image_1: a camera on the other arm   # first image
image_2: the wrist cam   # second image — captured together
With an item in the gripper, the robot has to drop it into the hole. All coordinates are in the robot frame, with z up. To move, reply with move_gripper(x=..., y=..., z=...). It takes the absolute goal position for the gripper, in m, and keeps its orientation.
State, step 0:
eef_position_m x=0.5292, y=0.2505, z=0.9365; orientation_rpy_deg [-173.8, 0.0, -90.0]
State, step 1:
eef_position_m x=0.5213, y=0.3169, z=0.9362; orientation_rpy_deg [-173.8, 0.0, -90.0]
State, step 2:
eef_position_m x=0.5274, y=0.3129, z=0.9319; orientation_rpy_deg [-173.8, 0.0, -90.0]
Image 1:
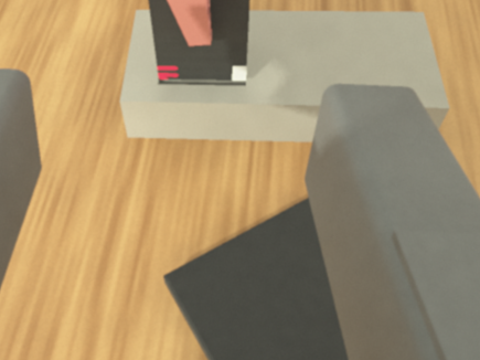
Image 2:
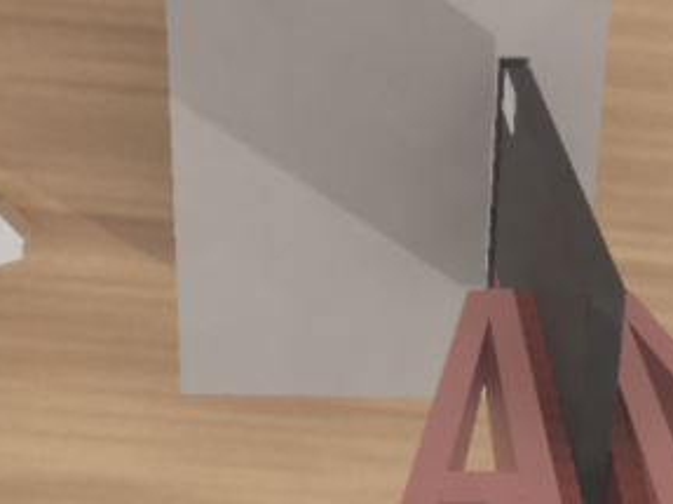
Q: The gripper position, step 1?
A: x=0.5213, y=0.3169, z=0.9362

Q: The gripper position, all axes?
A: x=0.5274, y=0.3129, z=0.9319

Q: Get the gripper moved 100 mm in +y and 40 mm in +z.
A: move_gripper(x=0.5274, y=0.4129, z=0.9719)

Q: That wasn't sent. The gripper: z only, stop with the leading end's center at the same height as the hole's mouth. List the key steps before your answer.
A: Now at x=0.5274, y=0.3129, z=0.9319
Move by x=0.0000, y=0.0000, z=-0.0016
x: 0.5274 + 0.0000 = 0.5274
y: 0.3129 + 0.0000 = 0.3129
z: 0.9319 - 0.0016 = 0.9303
Answer: move_gripper(x=0.5274, y=0.3129, z=0.9303)
